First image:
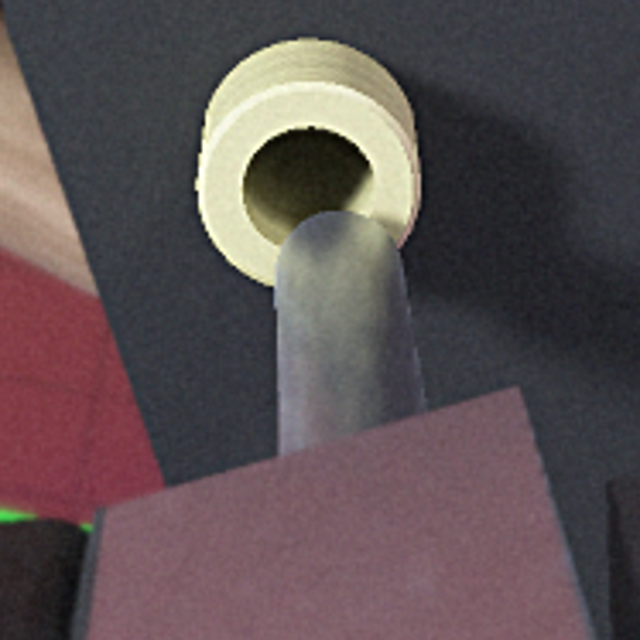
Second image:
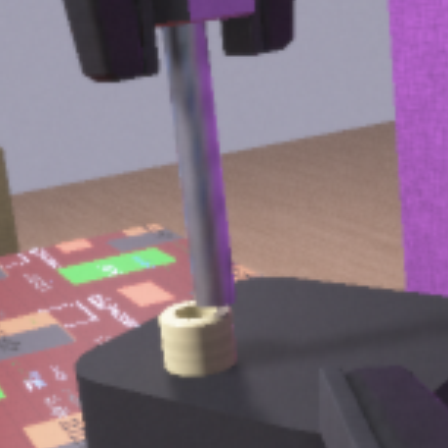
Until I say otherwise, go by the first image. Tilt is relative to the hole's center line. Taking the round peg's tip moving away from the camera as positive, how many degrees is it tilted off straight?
2°
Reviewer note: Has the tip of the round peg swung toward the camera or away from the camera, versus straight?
The tip has swung 2° away from the camera.
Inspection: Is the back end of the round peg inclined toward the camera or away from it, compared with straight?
The back end is inclined 2° toward the camera.
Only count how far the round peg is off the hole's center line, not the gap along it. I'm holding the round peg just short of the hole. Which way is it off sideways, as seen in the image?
Right.
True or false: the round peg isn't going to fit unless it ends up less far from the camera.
True
